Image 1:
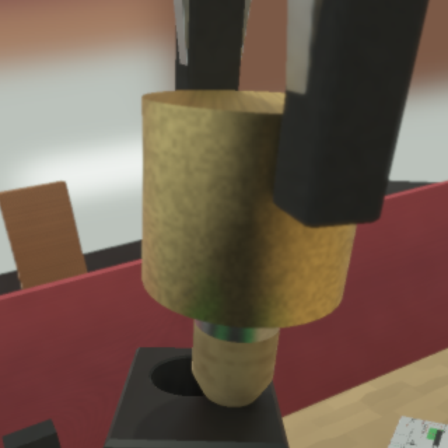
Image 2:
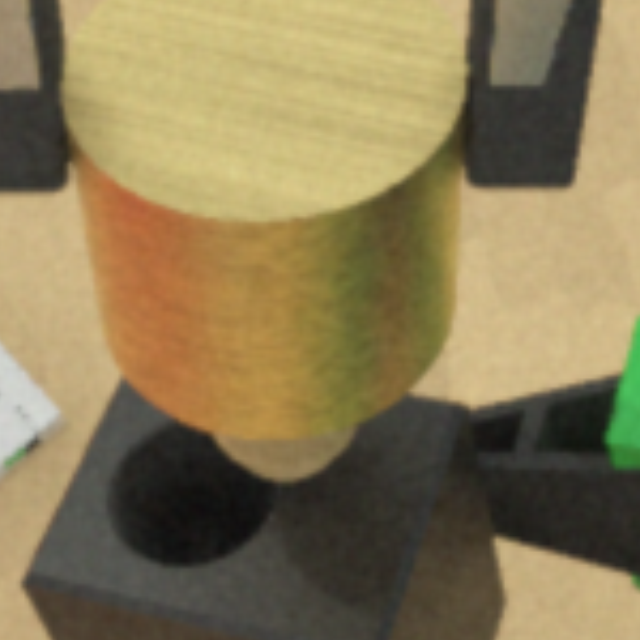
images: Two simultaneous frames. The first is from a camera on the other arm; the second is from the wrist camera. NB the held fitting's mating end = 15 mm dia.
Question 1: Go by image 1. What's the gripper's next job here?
Swing the held fitting's back end 3° left and 8° farther from the camera, pivoting on its tip. Shift the held fitting 7.4 mm left and 7.4 mm farther from the camera. Then guide it straight in.
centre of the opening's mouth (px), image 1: (192, 373)
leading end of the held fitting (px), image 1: (230, 388)
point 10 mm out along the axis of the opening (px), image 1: (192, 328)
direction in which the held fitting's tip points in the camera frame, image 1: [-0.03, 0.90, 0.44]
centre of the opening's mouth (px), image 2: (194, 488)
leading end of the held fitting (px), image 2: (286, 435)
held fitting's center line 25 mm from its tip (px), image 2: (276, 275)
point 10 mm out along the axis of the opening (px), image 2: (171, 430)
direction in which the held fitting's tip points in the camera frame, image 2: [0.03, 0.73, 0.68]
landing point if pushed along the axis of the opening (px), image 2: (288, 440)
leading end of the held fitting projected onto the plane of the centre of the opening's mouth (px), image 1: (230, 393)
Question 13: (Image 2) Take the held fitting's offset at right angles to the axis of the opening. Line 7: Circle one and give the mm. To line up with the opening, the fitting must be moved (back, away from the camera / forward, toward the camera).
Forward, toward the camera, 1.3 mm
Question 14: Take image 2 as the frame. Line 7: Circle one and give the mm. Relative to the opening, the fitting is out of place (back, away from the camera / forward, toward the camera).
Back, away from the camera, 1.3 mm
